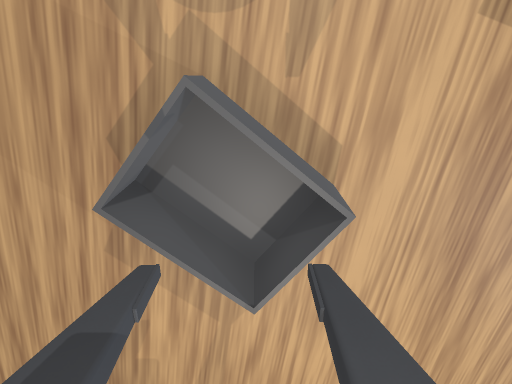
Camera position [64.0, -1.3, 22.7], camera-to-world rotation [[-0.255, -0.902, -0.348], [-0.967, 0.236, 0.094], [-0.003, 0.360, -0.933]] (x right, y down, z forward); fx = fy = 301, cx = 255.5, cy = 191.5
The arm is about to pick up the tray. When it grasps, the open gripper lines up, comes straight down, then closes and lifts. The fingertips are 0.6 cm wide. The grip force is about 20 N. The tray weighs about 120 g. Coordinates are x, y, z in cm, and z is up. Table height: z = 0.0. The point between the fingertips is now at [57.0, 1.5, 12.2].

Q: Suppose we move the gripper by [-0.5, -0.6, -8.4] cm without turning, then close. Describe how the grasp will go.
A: The fingers miss it, and close on air.

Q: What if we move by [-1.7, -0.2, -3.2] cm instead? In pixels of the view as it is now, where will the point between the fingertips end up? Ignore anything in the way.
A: [251, 259]

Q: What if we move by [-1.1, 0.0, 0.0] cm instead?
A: [241, 289]
